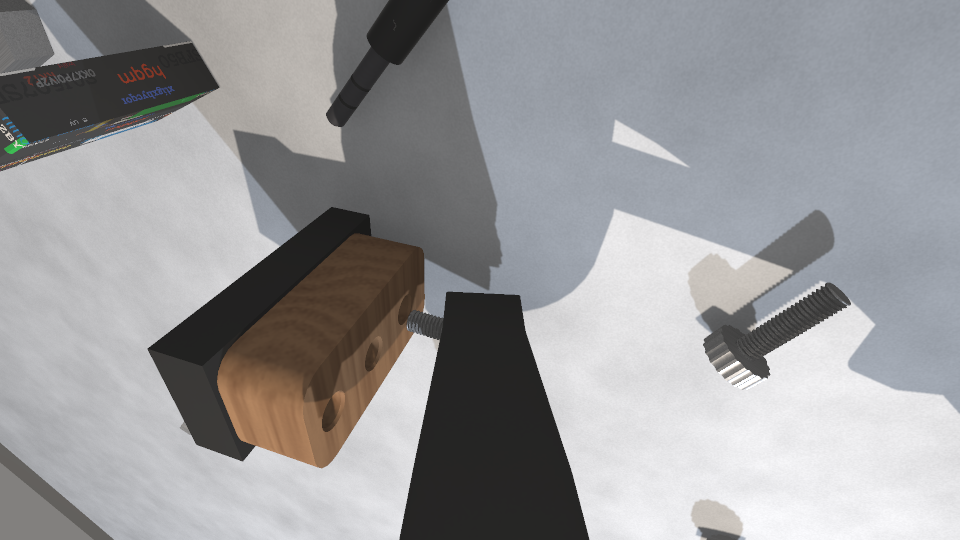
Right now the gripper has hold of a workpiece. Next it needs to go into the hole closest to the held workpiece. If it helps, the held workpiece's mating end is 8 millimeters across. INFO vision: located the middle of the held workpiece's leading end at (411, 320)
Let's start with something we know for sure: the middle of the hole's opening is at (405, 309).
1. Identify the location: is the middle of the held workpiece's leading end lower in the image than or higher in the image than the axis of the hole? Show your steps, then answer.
Tip at (411, 320), hole at (405, 309)
Gap along the axis ≈ 1.9 mm
Pushed straight in, it lands at (406, 318)
Its miss has a component of 8.8 px down in the image
Scale that way ≈ 2.9 px/mm
Offset = 8.8 / 2.9 = 3.0 mm
Answer: Lower

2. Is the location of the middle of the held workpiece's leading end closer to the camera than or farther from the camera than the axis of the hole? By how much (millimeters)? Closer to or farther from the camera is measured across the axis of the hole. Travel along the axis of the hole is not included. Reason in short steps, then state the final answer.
Tip at (411, 320), hole at (405, 309)
Gap along the axis ≈ 1.9 mm
Pushed straight in, it lands at (406, 318)
Its miss has a component of 3.6 px farther from the camera
Scale that way ≈ 0.98 px/mm
Offset = 3.6 / 0.98 = 3.7 mm
Answer: 3.7 mm farther

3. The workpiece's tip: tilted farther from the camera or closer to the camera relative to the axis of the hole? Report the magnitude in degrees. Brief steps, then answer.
If it were straight, the workpiece would be seen about 71° from end-on
It's seen about 70° from end-on
Its back end leans 71 - 70 = 1° closer to the camera, so its tip points farther from the camera
Answer: 1° farther

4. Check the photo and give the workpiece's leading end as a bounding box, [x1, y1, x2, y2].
[406, 309, 416, 330]

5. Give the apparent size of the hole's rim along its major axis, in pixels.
27

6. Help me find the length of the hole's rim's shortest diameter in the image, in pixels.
9

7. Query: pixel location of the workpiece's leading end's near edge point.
(407, 319)

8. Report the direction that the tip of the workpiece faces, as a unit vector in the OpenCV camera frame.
[-0.94, -0.24, 0.24]

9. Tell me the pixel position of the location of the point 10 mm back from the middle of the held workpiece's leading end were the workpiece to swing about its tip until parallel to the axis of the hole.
(437, 327)

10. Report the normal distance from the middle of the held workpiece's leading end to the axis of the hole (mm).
4.8
